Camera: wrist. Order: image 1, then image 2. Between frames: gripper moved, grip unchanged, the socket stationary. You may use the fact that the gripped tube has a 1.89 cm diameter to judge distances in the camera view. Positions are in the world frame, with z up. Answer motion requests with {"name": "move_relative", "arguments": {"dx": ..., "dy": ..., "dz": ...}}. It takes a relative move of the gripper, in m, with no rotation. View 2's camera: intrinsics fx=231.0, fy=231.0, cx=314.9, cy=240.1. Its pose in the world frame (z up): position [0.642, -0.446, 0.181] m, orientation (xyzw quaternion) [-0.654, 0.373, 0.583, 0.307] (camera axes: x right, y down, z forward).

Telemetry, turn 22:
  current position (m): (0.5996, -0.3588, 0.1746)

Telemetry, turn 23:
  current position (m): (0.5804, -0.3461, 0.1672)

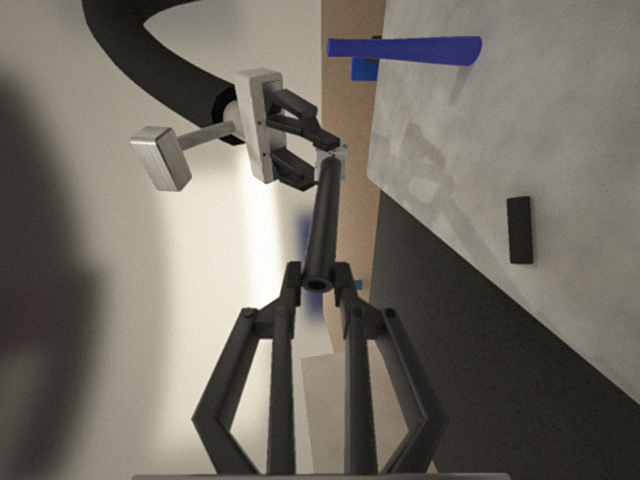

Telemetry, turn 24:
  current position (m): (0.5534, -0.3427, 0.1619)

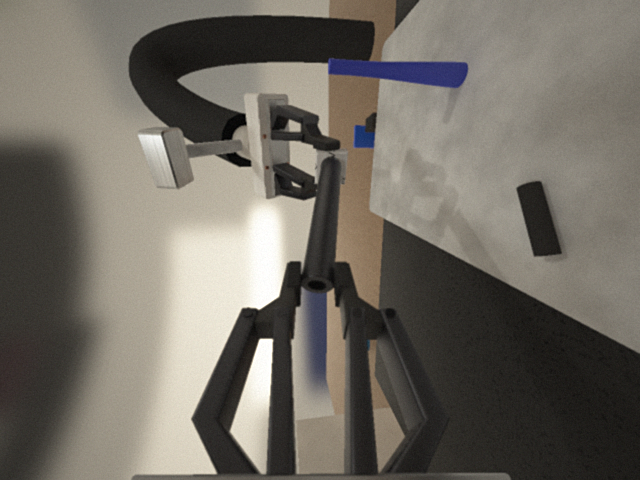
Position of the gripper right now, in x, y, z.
(0.5534, -0.3427, 0.1619)
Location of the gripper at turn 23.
(0.5804, -0.3461, 0.1672)
